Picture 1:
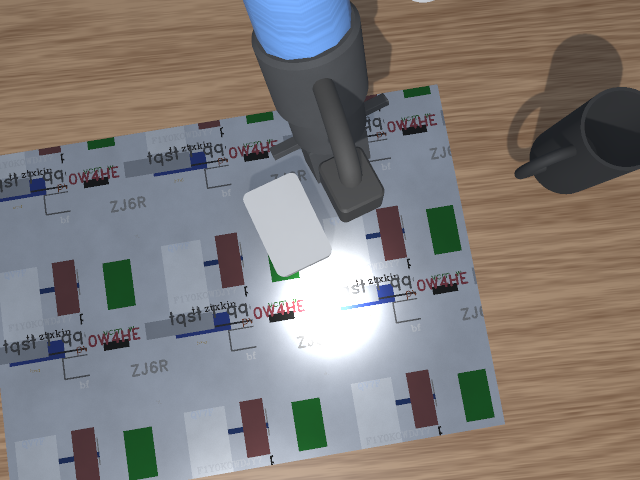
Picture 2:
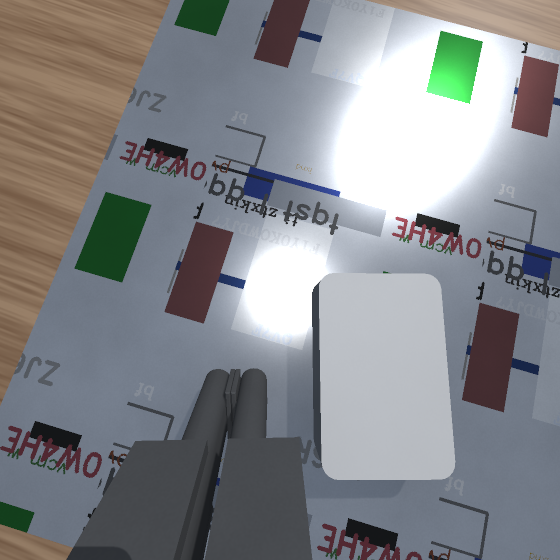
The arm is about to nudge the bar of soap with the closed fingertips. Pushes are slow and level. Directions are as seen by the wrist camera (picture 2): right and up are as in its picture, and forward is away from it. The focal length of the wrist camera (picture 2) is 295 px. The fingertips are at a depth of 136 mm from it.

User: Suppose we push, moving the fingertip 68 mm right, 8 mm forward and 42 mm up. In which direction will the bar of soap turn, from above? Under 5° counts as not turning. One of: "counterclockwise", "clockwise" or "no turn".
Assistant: clockwise

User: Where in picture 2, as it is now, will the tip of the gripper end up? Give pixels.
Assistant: [378, 297]

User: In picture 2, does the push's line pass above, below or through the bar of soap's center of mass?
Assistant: Above it

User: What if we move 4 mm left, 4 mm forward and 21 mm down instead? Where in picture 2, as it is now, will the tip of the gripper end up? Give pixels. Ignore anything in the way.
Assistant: [230, 431]

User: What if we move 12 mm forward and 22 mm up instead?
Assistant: [240, 337]

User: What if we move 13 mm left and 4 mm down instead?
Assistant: [207, 398]

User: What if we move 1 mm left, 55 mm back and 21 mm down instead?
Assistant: [201, 544]
